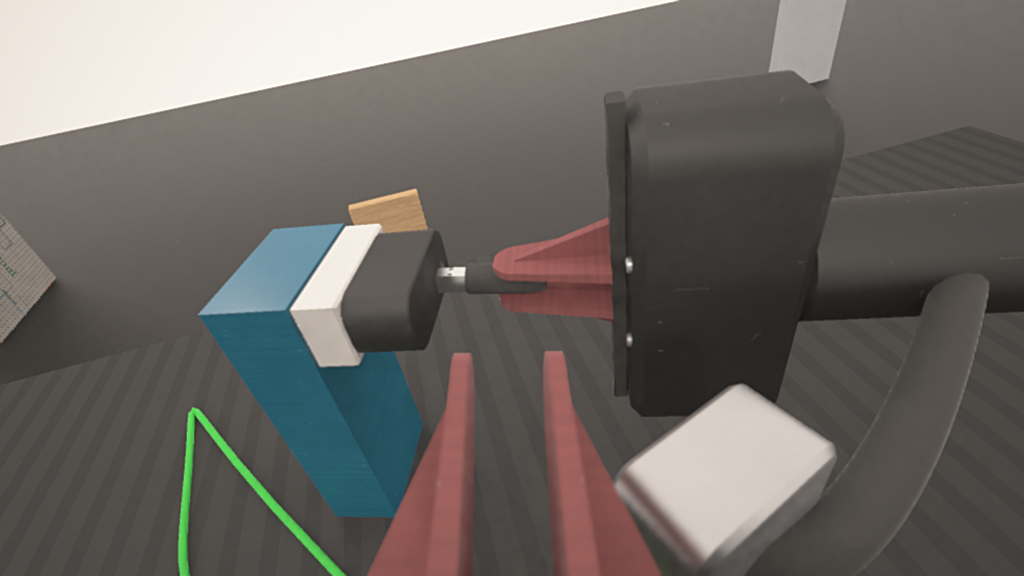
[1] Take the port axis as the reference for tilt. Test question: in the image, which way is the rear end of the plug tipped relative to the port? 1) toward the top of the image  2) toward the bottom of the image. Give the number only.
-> 2
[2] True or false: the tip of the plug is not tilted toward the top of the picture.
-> False
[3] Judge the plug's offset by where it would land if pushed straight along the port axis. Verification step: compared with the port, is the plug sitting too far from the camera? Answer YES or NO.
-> NO
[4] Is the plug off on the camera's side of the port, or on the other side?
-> the camera's side
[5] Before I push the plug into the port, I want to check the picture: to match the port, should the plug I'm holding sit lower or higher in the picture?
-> higher
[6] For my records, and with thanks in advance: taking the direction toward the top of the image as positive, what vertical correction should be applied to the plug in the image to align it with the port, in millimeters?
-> +3.2 mm
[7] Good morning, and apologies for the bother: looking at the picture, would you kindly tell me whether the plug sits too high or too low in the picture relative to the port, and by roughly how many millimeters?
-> Too low, by 3.2 mm
